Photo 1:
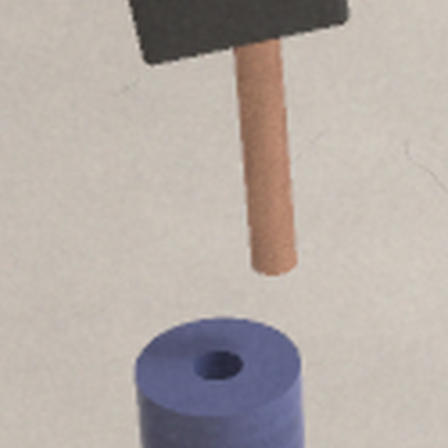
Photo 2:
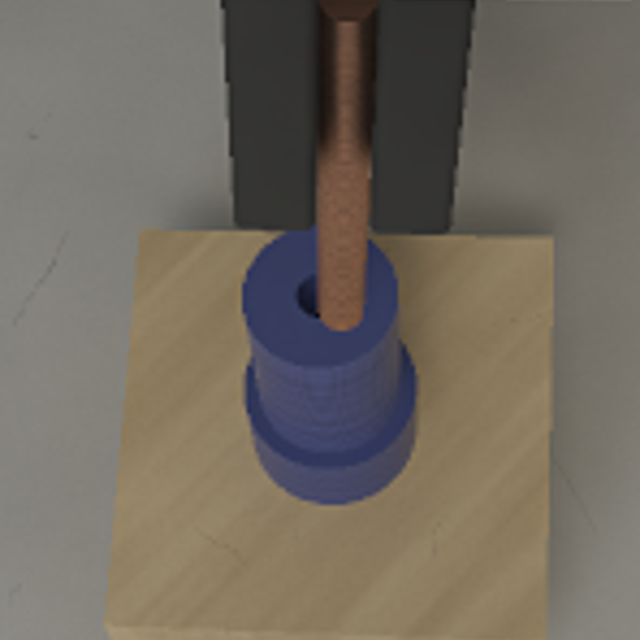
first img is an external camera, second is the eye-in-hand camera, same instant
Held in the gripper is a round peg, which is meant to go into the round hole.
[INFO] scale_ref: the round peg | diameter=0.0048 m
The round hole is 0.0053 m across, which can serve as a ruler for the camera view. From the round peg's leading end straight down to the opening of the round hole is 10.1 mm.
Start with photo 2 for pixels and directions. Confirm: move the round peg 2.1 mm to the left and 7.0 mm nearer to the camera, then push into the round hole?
Not yet. That move goes the wrong way. Tilt the round peg's tail end 3° to the left, pivoting on its lower end. Shift the round peg 2.1 mm to the left and 7.0 mm further from the camera. Then guide it straight in.
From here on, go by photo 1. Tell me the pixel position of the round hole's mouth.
(217, 365)
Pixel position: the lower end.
(274, 263)
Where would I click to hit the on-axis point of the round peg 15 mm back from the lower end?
(264, 137)
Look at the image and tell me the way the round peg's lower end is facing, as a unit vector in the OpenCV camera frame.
[0.07, 0.89, 0.45]
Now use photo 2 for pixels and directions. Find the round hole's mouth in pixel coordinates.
(319, 295)
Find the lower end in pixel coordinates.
(341, 309)
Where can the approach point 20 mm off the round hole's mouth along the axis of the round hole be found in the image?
(309, 205)
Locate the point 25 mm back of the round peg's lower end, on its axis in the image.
(344, 184)
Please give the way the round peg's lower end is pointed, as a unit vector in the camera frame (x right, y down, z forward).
[0.02, 0.31, 0.95]
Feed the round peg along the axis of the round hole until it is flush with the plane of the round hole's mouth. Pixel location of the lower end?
(344, 351)
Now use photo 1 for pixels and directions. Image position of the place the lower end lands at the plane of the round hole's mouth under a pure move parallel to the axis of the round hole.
(278, 343)
